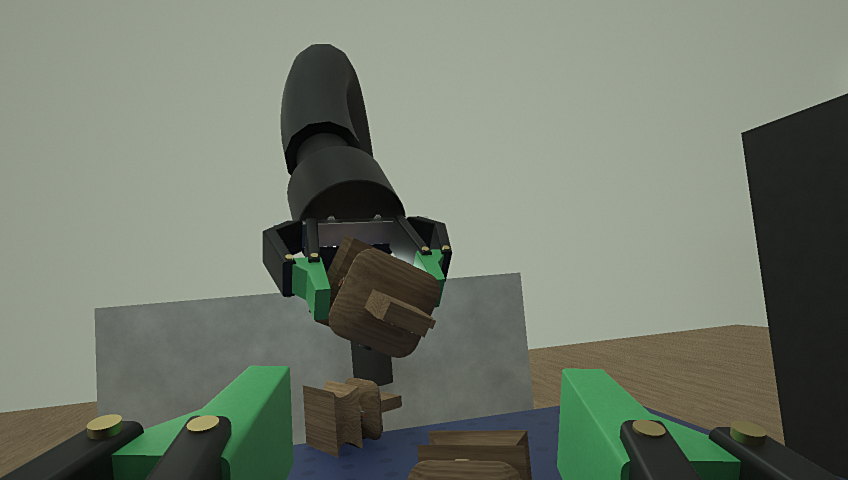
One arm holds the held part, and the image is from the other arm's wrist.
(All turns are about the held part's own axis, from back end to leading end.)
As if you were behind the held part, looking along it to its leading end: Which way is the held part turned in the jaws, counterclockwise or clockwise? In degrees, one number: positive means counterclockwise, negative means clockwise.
27
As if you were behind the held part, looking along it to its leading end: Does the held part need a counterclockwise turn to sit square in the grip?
no
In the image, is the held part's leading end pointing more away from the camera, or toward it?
toward
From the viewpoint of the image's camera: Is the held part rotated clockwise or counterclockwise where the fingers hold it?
clockwise
